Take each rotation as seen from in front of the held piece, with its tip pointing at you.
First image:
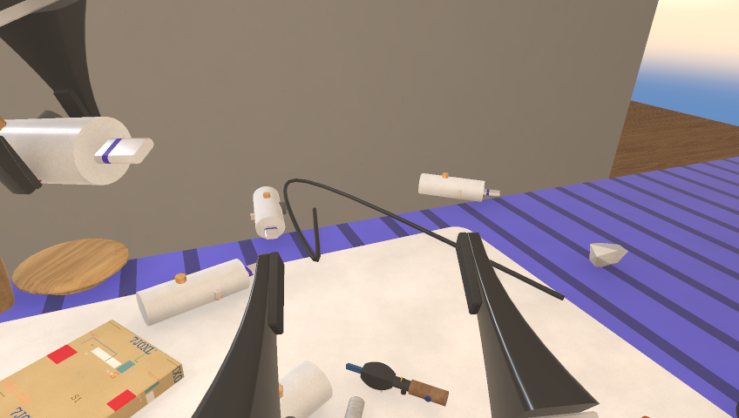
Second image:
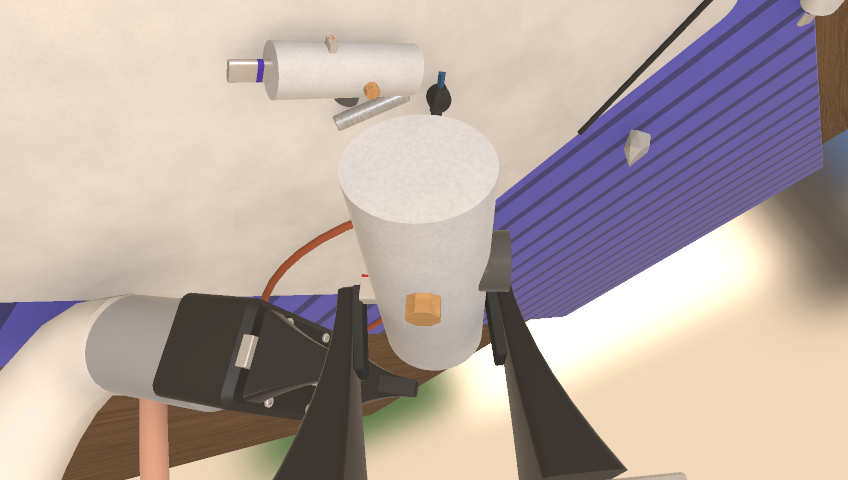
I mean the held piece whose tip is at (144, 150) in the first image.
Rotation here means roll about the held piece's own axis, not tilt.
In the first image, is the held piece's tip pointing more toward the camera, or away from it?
toward
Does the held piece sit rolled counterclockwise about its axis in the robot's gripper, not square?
yes
